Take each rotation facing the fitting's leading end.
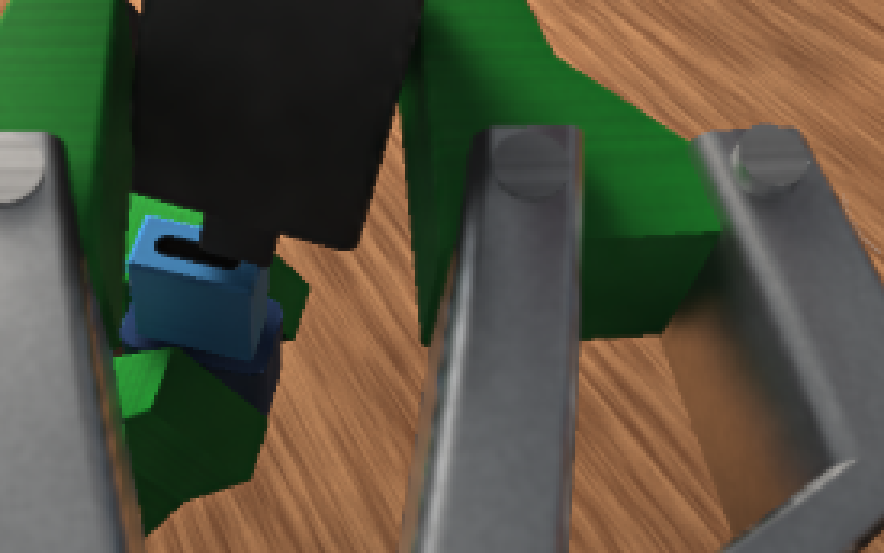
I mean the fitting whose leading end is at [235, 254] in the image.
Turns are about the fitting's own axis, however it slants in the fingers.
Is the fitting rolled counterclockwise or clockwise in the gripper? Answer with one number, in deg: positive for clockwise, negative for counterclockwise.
-14
